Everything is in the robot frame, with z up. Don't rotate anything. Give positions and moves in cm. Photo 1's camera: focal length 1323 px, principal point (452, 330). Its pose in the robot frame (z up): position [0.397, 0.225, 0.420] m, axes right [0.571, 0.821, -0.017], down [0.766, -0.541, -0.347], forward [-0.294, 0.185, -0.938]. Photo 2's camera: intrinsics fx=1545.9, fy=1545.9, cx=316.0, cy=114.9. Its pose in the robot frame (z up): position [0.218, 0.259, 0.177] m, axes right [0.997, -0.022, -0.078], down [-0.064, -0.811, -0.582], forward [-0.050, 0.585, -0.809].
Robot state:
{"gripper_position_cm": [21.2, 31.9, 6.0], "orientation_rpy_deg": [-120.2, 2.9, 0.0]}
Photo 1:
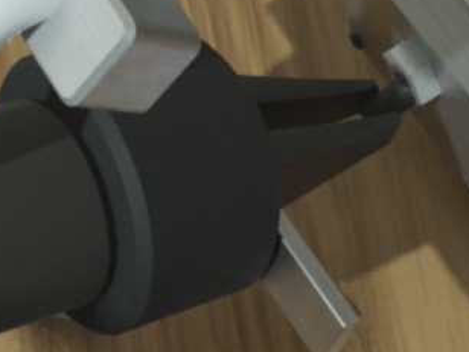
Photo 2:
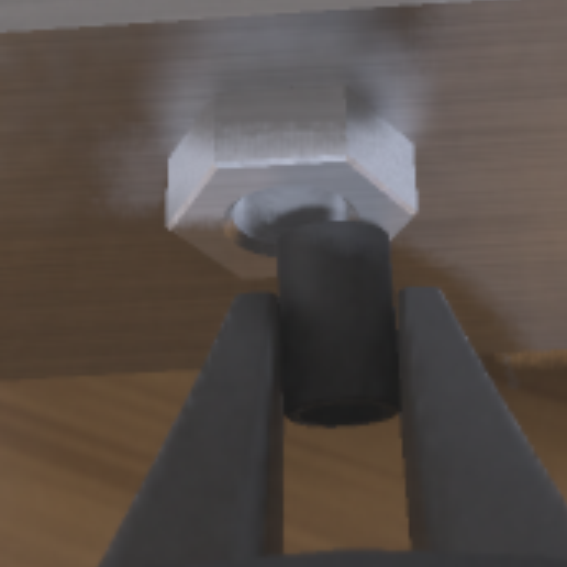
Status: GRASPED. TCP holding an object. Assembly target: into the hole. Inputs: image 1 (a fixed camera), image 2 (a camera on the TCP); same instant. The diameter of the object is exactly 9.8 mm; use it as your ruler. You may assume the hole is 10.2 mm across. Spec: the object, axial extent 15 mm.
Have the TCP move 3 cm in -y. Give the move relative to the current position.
[0.0, -3.0, 0.0]
